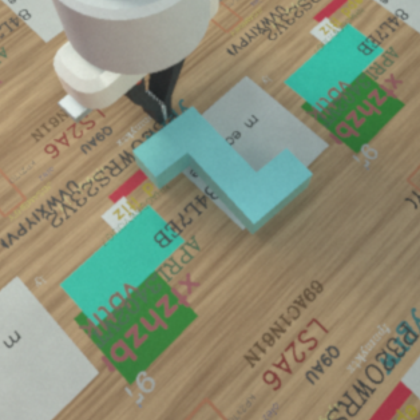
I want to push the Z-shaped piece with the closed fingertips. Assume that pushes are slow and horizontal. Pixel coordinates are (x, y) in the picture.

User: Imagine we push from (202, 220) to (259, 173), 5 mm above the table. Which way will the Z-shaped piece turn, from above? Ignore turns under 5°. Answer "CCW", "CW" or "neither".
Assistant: CCW
